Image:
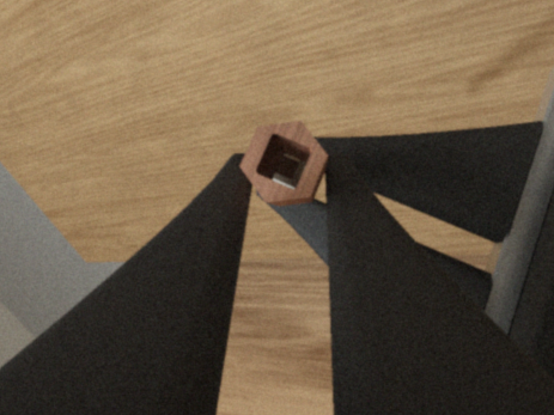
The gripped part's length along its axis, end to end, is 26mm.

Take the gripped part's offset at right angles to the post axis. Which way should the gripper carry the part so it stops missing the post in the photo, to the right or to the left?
It should carry it to the left.
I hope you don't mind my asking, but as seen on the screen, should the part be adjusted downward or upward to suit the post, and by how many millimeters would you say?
Upward, 1.6 mm
